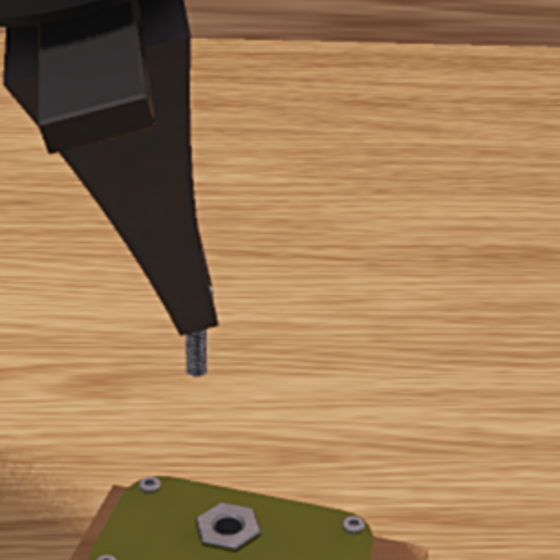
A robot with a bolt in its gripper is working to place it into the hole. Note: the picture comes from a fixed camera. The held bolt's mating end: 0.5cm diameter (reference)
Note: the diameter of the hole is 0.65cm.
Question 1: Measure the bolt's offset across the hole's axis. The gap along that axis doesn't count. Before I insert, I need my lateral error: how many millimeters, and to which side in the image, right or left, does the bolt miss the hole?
7.1 mm, left

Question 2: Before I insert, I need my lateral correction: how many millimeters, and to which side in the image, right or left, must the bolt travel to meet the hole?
7.1 mm, right

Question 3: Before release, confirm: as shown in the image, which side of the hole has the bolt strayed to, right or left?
Left
